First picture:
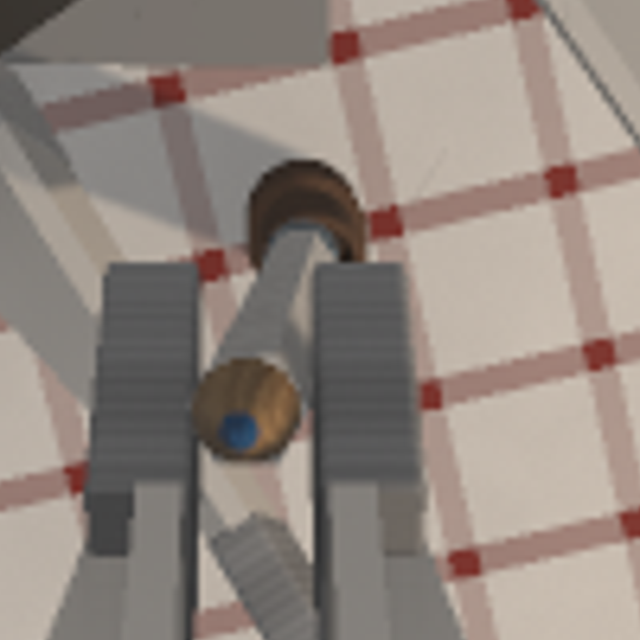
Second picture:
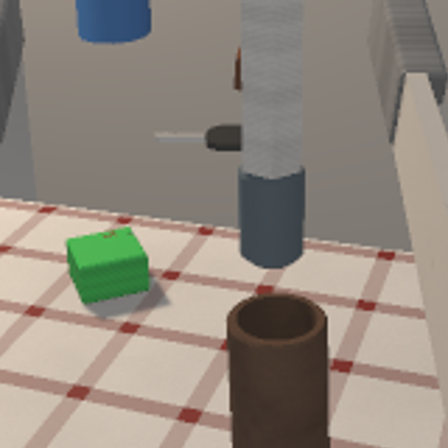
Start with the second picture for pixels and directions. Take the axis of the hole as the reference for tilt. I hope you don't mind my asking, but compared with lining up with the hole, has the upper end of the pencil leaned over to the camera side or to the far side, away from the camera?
Camera side
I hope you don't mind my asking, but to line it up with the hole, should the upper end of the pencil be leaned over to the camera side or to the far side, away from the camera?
Far side
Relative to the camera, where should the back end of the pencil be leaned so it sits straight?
Away from the camera
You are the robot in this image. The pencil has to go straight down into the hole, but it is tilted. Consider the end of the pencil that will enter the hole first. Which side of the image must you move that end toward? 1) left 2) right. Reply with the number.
2
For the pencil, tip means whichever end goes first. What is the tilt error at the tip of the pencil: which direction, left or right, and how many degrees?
Left, 1.6°
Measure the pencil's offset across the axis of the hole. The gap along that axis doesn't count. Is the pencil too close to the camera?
Yes.
